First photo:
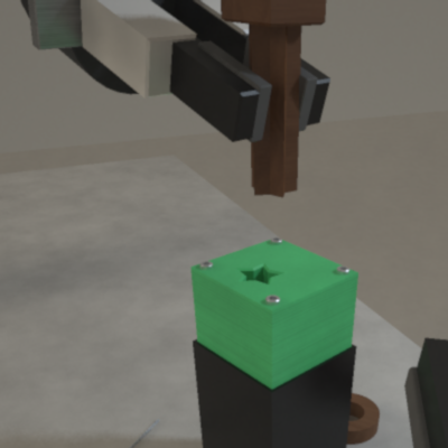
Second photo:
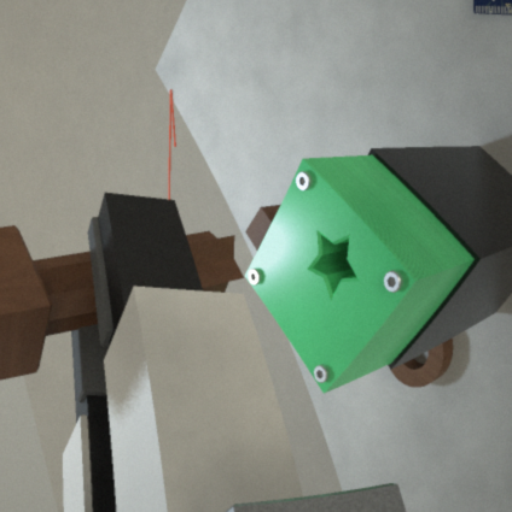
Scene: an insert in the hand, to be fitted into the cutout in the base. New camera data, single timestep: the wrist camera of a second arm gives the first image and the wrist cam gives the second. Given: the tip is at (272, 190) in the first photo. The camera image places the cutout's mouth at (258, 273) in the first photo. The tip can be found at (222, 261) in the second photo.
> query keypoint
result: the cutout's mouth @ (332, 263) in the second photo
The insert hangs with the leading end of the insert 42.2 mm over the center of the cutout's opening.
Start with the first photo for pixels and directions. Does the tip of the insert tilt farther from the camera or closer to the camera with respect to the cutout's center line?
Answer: Closer
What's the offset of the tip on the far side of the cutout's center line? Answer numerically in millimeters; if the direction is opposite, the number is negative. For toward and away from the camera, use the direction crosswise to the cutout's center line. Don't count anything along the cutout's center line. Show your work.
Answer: The first photo: tip at (272, 190), cutout at (258, 273)
The second photo: tip at (222, 261), cutout at (332, 263)
Let g be the gap along the axis, d the offset away from the first photo's camera, and s the offset to the right in the first photo
s ≈ 6.8 mm
In the first photo it looks 35.1 mm out along the axis: 0.9 g + 0.43 d - 0.01 s = 35.1
In the second photo it looks -7.6 mm across the axis (down is positive): 1.0 d - 0.1 s = -7.6
Solving: g = 42.4 mm, d = -6.9 mm
Answer: -6.9
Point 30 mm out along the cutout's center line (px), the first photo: (257, 212)
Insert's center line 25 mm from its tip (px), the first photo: (272, 128)
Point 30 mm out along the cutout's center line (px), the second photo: (269, 277)
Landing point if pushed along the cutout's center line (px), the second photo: (315, 244)
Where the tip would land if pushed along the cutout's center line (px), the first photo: (272, 280)
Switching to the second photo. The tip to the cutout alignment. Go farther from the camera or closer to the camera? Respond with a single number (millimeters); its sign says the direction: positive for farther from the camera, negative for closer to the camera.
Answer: -6.3
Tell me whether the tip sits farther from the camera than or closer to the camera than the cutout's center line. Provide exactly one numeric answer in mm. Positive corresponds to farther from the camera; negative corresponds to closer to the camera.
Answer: 6.3
